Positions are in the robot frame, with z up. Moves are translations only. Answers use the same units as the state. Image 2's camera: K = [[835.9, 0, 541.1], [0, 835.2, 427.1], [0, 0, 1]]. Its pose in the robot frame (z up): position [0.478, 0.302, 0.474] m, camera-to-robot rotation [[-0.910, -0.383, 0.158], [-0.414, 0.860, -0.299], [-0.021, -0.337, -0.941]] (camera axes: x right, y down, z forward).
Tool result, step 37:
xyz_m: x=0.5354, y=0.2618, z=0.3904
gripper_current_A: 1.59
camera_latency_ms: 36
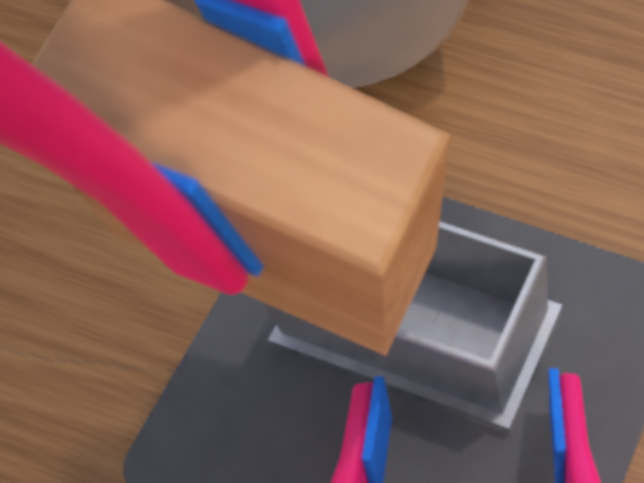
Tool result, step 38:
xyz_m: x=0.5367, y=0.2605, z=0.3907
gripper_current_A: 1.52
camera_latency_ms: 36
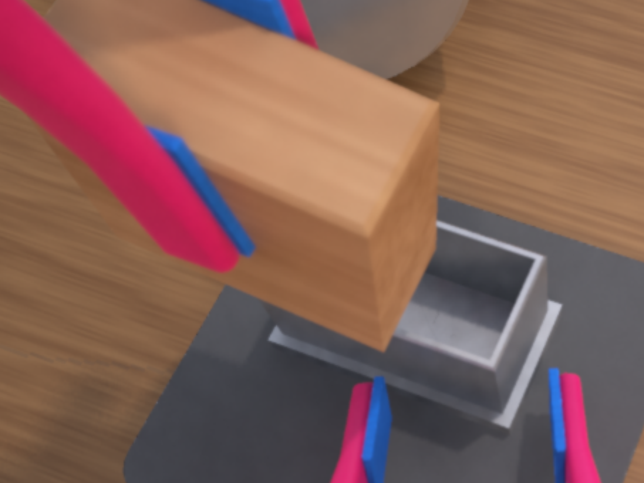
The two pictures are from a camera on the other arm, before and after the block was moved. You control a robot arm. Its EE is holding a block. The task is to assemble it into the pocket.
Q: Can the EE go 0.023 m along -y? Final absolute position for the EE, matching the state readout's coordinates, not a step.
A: x=0.5367, y=0.2375, z=0.3907
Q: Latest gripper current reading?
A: 1.52 A
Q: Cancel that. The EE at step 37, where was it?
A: x=0.5354, y=0.2618, z=0.3904
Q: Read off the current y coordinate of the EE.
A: 0.2605 m
